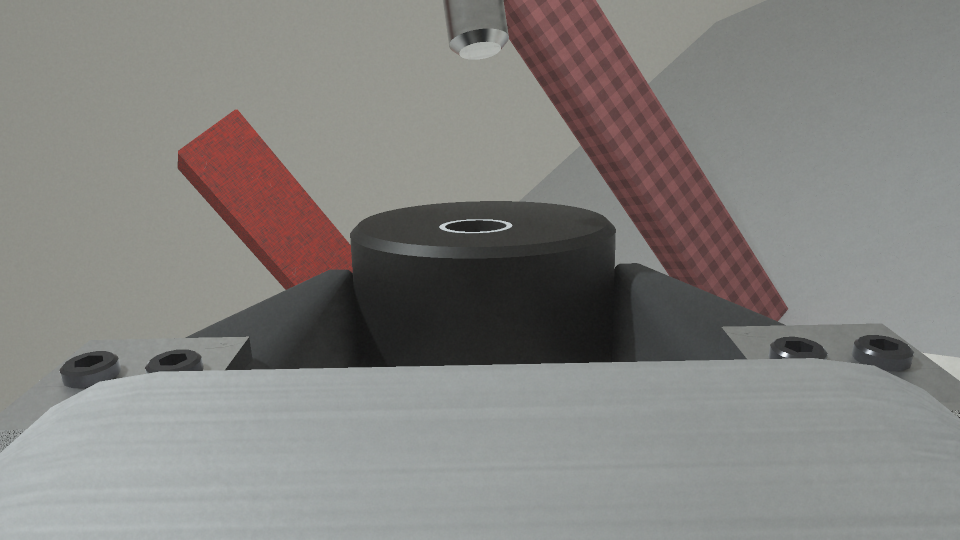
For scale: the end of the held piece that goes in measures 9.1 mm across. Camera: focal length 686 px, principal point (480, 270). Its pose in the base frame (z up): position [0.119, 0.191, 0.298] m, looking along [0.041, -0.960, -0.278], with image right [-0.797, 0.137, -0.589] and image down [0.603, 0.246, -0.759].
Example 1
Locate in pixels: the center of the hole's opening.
(475, 226)
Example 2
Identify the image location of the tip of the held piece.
(480, 50)
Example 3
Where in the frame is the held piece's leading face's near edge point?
(479, 42)
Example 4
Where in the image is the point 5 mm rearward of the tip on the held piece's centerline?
(475, 19)
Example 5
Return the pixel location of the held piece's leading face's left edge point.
(459, 53)
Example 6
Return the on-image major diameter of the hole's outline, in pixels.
61 px
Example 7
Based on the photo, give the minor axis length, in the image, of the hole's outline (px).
12 px
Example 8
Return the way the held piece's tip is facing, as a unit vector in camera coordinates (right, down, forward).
[0.14, 0.99, -0.08]
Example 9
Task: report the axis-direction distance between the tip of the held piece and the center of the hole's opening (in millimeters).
26.6 mm
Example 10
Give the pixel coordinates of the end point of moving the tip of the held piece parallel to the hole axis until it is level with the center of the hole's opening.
(483, 225)
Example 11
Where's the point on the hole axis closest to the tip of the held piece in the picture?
(472, 50)
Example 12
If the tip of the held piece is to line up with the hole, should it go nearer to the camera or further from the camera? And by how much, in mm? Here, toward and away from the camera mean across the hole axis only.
Nearer, 0.7 mm
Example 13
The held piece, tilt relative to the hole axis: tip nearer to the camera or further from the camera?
Nearer
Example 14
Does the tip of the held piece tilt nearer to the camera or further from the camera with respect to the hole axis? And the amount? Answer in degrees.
Nearer, 19.4°
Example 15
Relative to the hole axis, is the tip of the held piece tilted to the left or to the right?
Right
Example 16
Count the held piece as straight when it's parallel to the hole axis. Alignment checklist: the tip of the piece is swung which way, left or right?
right
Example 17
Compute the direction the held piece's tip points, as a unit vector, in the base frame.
[0.48, 0.34, -0.81]
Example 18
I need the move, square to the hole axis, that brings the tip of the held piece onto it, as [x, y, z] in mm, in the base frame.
[1.1, 0.5, 0.8]
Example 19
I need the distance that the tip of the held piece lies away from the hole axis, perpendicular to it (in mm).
1.4 mm
